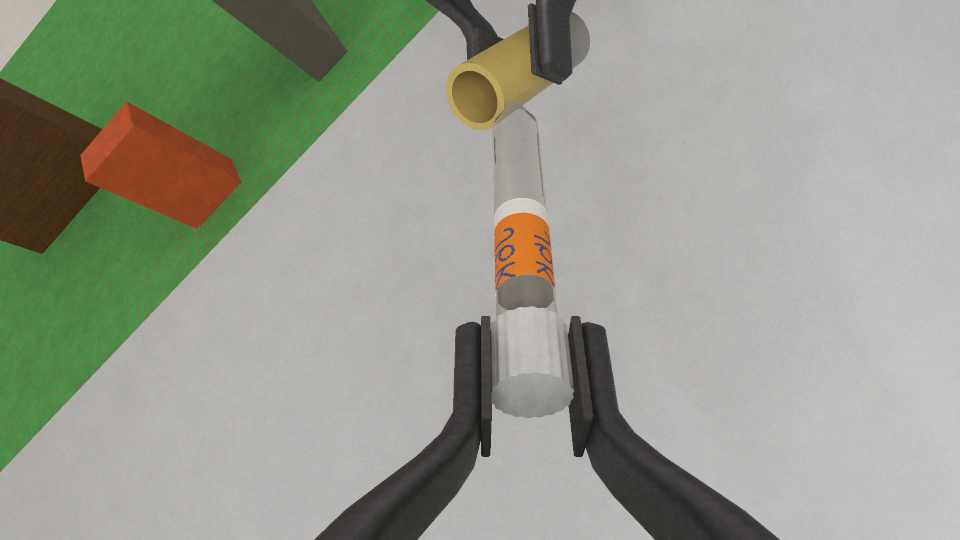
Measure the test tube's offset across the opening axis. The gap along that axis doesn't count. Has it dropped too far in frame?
Yes
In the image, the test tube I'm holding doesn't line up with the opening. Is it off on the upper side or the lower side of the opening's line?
lower
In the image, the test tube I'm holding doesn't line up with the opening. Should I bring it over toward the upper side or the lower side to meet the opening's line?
upper
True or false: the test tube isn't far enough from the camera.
True
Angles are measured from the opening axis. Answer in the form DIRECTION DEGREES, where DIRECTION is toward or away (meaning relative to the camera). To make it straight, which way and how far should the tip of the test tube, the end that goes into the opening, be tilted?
toward 19.2
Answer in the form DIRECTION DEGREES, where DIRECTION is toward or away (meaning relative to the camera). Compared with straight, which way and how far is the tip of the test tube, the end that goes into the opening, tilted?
away 19.2
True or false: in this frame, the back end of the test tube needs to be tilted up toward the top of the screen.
True
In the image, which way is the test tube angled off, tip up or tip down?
Tip up
